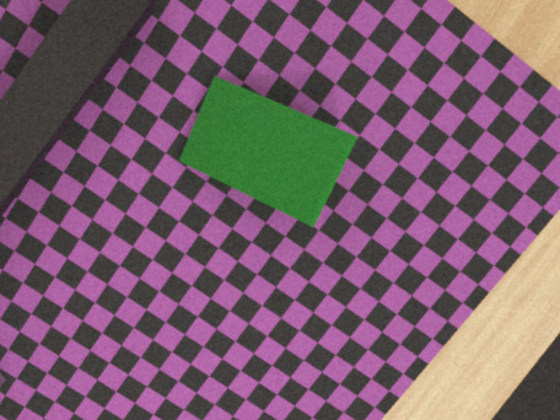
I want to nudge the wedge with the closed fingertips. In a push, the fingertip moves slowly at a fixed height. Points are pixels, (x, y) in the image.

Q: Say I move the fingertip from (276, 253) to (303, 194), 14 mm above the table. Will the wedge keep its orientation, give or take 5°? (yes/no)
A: no
